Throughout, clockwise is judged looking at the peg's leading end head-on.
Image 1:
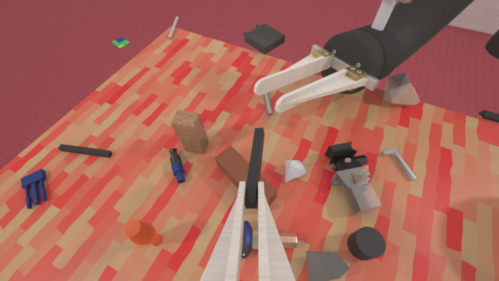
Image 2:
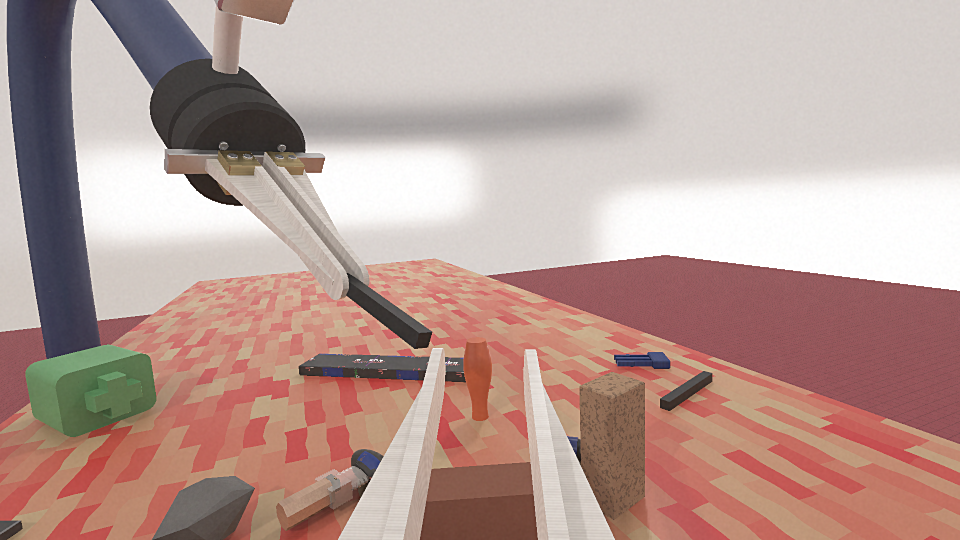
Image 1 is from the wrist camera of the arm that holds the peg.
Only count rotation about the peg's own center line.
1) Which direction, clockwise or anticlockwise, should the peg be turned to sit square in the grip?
Anticlockwise
